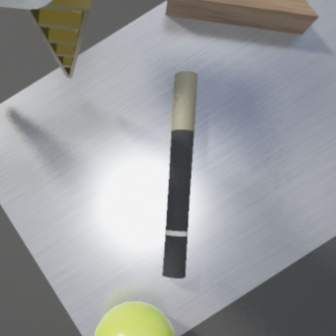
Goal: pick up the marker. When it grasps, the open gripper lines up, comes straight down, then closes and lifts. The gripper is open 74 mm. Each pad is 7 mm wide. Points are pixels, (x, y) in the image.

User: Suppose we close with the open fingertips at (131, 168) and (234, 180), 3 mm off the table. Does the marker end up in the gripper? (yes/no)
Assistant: yes
